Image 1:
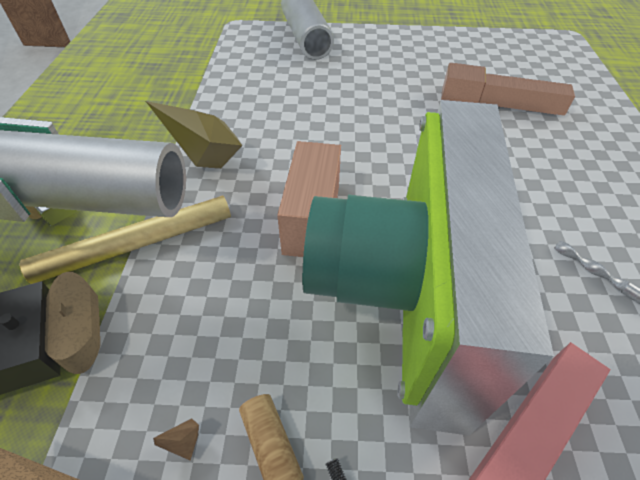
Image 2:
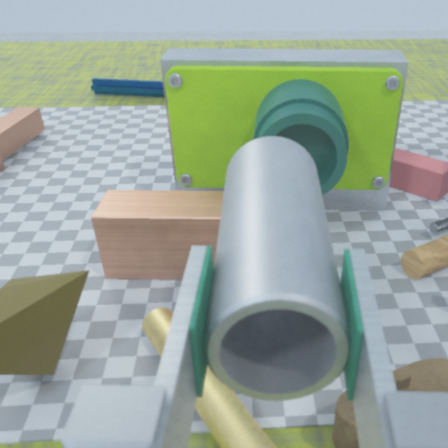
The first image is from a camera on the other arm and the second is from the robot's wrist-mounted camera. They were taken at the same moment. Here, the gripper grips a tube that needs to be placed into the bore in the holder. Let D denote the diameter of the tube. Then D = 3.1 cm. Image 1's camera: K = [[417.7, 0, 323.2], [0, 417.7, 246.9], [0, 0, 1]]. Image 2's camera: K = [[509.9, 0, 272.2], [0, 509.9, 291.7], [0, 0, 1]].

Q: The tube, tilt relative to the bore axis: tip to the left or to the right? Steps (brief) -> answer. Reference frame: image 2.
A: Tip at (272,181)
50 mm back along its center line: (274,264)
If it were straight, that would be at (268,265)
The difference has a component of 6.9 px to the right
At about 3.85 px/mm, that's 6.9 / 3.85 = 1.8 mm
Its back end leans asin(1.8 / 50) = 2° that way, so its tip points to the left
Final answer: left

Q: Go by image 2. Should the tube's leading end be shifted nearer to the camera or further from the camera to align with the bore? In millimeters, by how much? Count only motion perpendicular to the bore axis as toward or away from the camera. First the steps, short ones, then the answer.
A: Image 2: tip at (272,181), bore at (301,159)
Image 1: tip at (172,180), bore at (310,244)
Let g be the gap along the axis, d the offset away from image 2's camera, and s the offset to the right in image 2
s ≈ -11.4 mm
In image 2 it looks 6.3 mm out along the axis: 0.39 g + 0.92 d + 0.06 s = 6.3
In image 1 it looks 60.3 mm out along the axis: 0.99 g - 0.08 d + 0.07 s = 60.3
Solving: g = 60.3 mm, d = -18.0 mm
Final answer: 18.0 mm further

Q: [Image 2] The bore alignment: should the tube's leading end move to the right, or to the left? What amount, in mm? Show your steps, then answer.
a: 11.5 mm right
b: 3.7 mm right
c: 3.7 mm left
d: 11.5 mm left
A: Tip at (272,181), bore at (301,159)
Gap along the axis ≈ 60.0 mm
Pushed straight in, it lands at (274,120)
Its miss has a component of 26.0 px to the left
Scale that way ≈ 2.27 px/mm
Offset = 26.0 / 2.27 = 11.5 mm
Final answer: a
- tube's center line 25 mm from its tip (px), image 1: (114,176)
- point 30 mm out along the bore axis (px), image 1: (240,237)
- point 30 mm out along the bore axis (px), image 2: (303,189)
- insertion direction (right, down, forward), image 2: [0.02, -0.61, 0.79]
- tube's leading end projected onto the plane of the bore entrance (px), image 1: (313,195)
